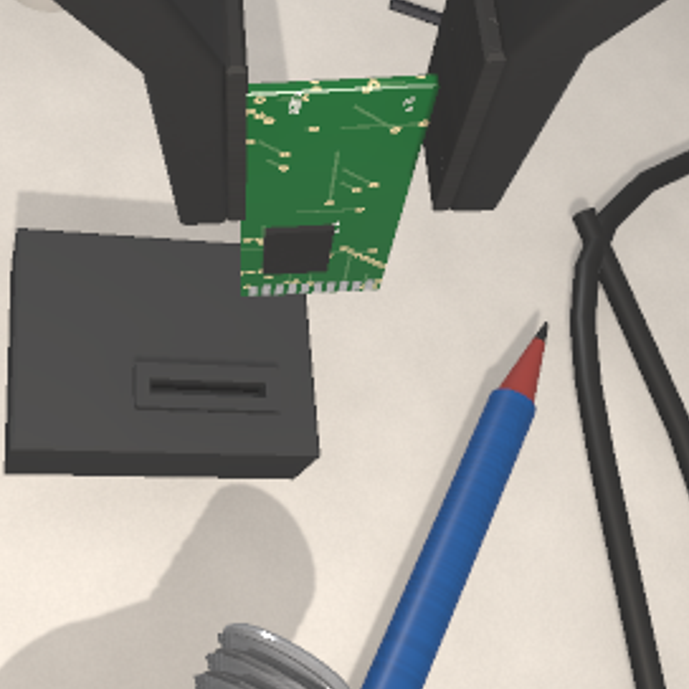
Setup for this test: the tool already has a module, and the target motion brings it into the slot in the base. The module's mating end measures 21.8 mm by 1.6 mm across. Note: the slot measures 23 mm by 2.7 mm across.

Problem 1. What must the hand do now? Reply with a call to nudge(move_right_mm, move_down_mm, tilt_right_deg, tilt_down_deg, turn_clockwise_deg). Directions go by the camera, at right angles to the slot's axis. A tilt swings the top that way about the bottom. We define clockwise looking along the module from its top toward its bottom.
nudge(-5.3, 0.4, 15, -1, 0)

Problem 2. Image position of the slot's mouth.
(209, 386)

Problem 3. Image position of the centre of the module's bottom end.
(309, 289)

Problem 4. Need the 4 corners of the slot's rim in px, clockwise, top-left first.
(151, 377), (265, 382), (266, 395), (151, 391)

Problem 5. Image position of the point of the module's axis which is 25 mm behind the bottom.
(320, 214)

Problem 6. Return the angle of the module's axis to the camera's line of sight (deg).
24

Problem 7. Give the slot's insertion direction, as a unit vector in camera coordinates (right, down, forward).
[-0.24, 0.40, 0.89]

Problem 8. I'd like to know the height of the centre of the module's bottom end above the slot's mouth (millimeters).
45.7

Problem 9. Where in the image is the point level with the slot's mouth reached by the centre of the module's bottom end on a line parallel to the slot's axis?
(236, 387)
